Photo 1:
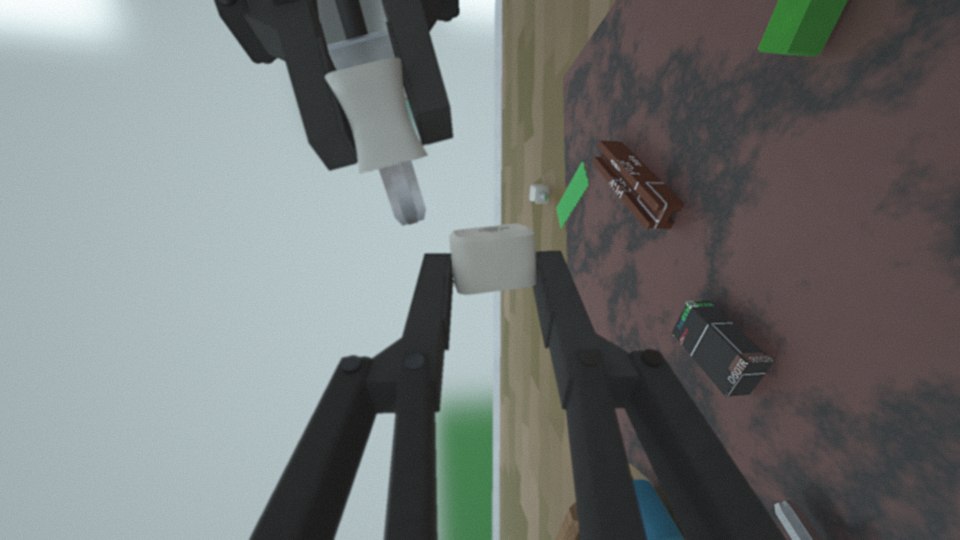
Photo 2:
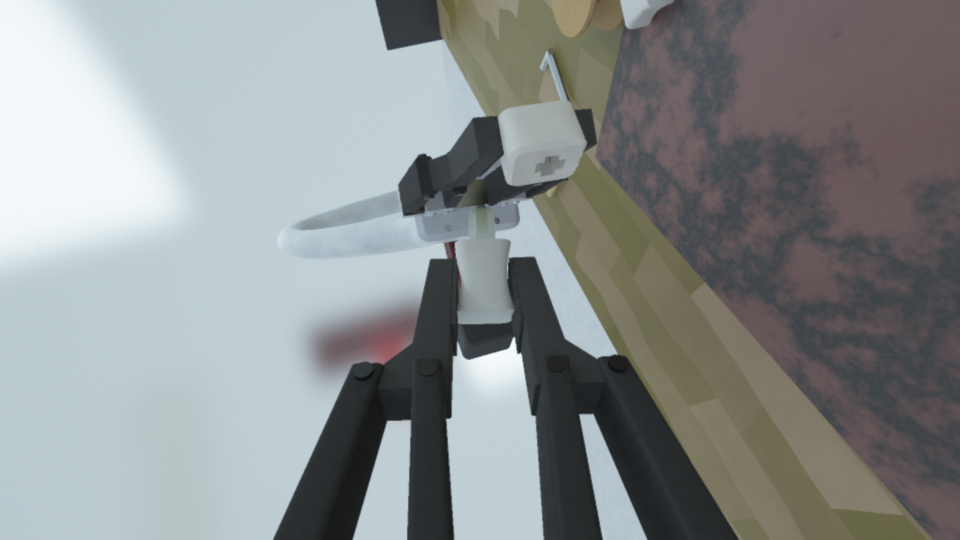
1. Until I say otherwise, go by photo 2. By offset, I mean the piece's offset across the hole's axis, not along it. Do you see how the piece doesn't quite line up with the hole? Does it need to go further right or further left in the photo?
It needs to go further right.
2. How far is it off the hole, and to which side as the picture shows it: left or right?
28 mm to the left
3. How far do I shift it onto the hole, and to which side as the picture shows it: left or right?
28 mm to the right
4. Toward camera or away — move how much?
3 mm toward the camera.
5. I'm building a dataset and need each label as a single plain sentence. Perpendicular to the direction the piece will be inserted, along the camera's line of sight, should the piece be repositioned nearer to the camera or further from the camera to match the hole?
It should be repositioned nearer to the camera.
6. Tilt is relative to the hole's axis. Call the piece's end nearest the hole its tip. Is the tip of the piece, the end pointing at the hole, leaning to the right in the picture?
Yes
